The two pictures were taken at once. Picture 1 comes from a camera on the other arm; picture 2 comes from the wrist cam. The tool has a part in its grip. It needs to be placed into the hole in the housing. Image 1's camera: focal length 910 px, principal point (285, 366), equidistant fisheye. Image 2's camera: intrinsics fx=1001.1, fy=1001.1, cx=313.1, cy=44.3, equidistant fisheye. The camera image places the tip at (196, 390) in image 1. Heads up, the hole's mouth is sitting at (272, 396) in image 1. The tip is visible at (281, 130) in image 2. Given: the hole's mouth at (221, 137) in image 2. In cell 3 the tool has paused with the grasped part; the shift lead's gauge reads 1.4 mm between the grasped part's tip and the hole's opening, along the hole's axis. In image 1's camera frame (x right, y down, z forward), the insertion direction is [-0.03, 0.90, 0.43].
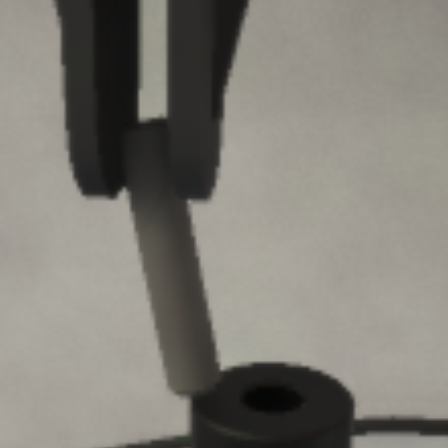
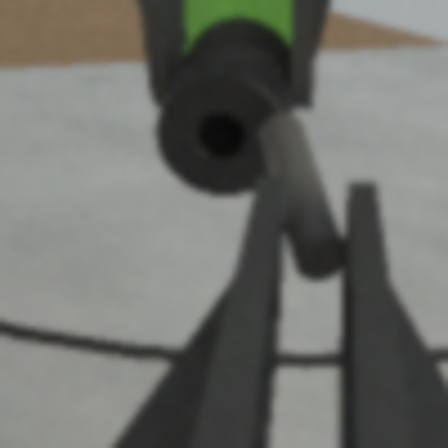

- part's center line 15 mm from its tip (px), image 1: (169, 256)
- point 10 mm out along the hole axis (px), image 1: (275, 313)
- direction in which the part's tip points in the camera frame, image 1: [0.17, 0.94, 0.30]
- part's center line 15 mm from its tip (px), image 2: (300, 192)
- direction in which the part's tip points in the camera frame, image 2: [-0.17, -0.42, 0.89]
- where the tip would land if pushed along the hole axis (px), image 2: (282, 126)
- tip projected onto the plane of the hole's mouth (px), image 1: (196, 401)
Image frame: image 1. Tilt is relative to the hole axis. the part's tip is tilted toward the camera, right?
yes
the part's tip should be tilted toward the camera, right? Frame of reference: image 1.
no
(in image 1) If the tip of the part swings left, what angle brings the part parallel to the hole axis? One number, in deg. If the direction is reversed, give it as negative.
11
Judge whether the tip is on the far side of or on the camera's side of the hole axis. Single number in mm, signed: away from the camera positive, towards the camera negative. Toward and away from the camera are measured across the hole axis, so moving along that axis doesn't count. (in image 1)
-1.3
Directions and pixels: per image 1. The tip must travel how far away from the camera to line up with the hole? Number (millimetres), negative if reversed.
1.3
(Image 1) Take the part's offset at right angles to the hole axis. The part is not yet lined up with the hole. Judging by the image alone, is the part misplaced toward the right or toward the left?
Toward the left
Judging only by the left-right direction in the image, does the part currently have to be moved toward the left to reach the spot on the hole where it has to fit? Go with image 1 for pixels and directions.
No
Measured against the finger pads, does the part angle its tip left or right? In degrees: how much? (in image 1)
12 degrees right
